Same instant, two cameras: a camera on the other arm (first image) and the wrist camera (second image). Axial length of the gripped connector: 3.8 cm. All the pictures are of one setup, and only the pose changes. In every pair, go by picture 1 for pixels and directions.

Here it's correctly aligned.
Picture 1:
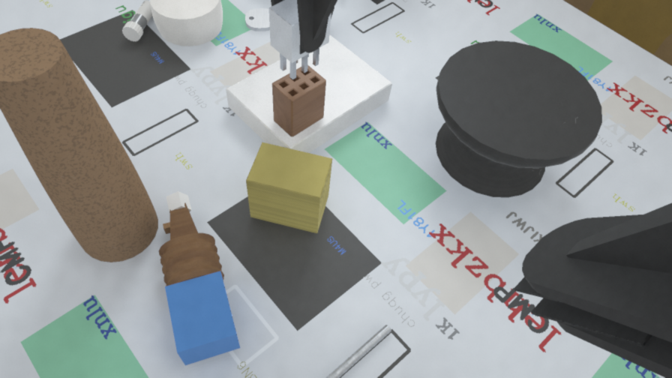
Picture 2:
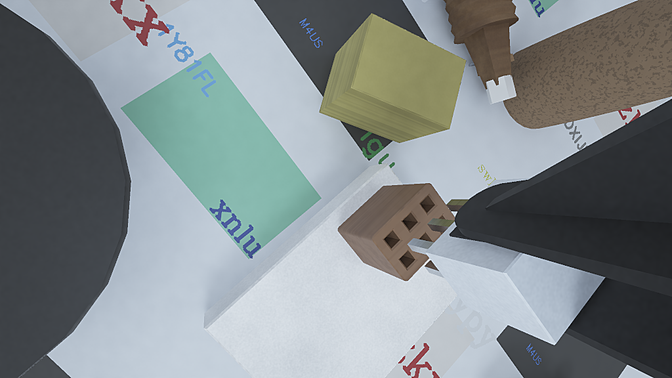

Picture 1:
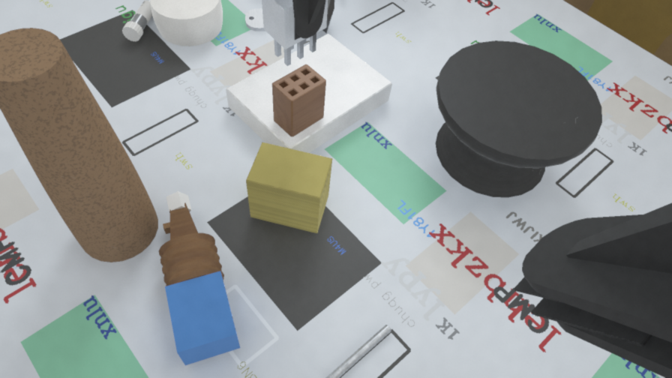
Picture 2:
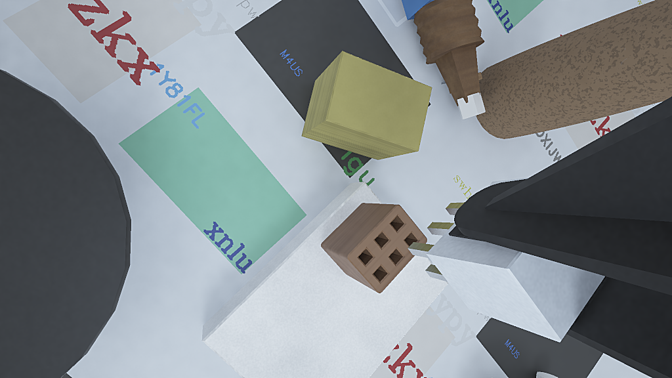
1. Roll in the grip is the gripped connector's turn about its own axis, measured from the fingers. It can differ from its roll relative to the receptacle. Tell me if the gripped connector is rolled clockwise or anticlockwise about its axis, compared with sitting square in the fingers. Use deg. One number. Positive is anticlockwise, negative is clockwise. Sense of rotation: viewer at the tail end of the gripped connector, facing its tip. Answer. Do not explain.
0.0
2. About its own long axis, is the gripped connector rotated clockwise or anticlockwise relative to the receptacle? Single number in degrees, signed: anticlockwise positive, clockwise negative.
-2.2
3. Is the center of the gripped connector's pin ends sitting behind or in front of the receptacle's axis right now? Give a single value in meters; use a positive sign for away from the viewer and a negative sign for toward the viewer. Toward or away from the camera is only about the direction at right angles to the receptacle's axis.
-0.0059
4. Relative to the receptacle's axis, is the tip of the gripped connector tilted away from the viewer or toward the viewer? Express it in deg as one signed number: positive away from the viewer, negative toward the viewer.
+2.6
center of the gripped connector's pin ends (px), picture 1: (295, 52)
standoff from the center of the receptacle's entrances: 0.0257 m

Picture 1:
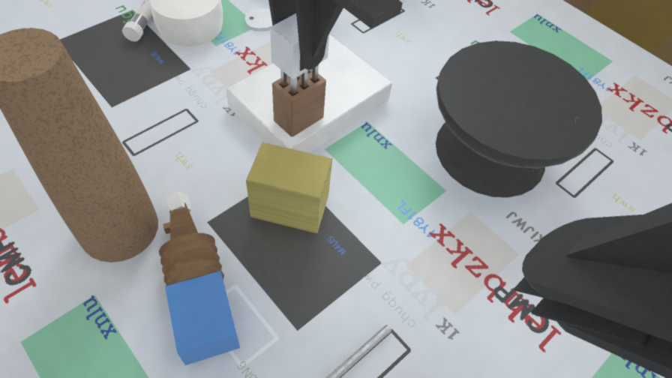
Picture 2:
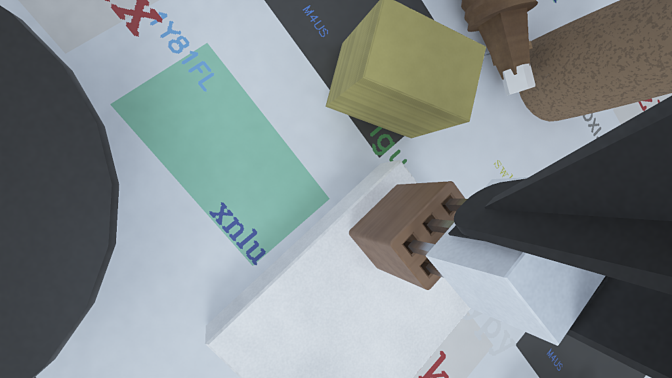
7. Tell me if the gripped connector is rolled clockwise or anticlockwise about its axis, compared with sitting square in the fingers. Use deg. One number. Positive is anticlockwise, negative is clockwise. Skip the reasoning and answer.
+2.8
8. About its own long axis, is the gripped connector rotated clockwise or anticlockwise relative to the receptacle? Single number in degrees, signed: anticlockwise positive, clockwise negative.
+1.9
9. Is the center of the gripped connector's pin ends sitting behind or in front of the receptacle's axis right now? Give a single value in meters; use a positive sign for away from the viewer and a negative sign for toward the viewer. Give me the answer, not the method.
+0.0001
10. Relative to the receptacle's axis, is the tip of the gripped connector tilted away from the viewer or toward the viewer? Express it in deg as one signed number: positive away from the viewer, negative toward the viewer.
0.0
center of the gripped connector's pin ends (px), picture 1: (299, 81)
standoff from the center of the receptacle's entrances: 0.0002 m

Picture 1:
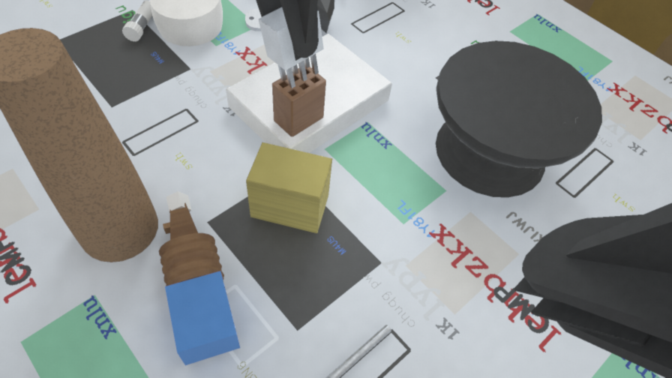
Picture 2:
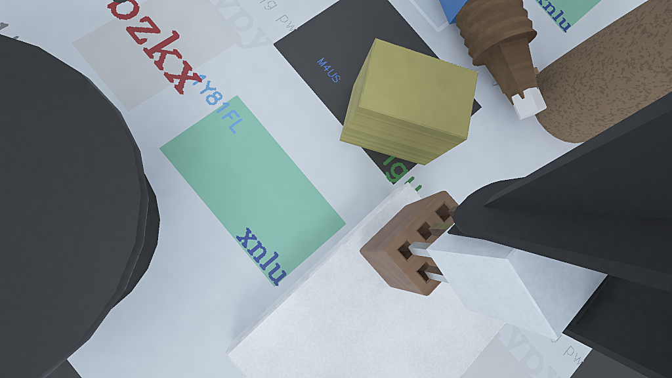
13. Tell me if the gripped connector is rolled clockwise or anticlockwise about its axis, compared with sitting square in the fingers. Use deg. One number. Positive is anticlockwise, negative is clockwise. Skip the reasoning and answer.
-4.7
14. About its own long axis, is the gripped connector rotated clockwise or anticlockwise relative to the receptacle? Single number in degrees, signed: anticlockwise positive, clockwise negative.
-4.3
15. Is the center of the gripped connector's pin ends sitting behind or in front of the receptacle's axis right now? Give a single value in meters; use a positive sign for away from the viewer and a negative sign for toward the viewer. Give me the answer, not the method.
+0.0002
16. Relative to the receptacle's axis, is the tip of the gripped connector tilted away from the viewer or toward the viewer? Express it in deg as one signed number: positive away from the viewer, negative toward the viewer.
-5.5
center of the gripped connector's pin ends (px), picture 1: (300, 76)
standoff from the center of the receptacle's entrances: 0.0039 m

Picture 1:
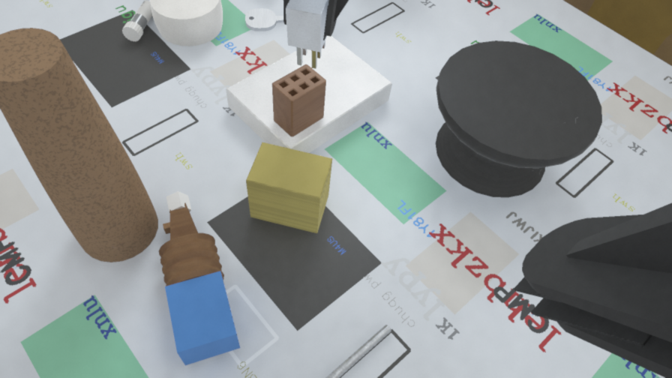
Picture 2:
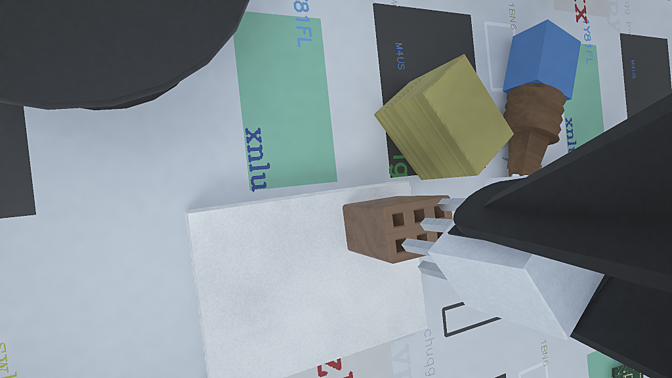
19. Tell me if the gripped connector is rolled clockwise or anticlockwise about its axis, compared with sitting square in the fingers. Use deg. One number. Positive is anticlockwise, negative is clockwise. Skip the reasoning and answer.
+0.2
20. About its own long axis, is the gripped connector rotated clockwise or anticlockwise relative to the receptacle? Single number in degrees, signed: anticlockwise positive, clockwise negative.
+32.3
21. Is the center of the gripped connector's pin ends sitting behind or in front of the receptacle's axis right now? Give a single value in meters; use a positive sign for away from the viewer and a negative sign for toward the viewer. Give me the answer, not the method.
+0.0048
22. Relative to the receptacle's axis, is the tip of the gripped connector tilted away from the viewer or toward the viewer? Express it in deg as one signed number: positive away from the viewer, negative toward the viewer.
+2.0
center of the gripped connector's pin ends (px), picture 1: (311, 55)
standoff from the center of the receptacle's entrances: 0.0151 m
